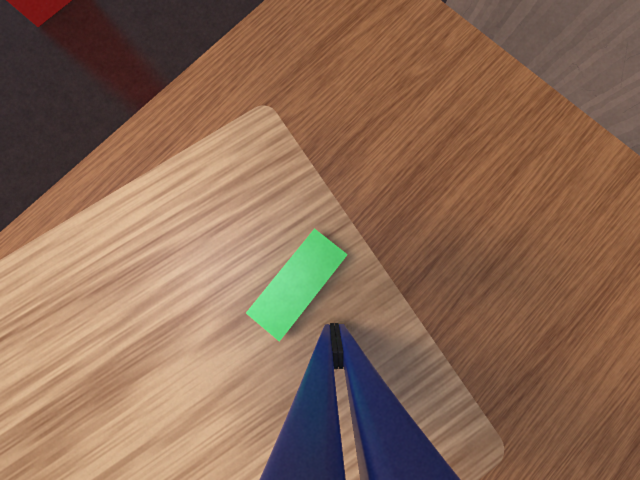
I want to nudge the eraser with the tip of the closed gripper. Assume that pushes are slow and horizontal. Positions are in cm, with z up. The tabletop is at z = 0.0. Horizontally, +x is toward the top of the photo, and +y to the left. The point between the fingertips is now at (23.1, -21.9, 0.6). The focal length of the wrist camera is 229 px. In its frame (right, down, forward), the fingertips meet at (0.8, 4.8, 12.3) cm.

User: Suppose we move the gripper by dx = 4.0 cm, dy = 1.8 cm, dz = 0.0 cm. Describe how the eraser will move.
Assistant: It slides, and turns counterclockwise by about 35° (seen from above).

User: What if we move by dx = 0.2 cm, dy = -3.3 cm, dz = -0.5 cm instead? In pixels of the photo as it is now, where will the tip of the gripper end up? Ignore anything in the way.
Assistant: (392, 324)
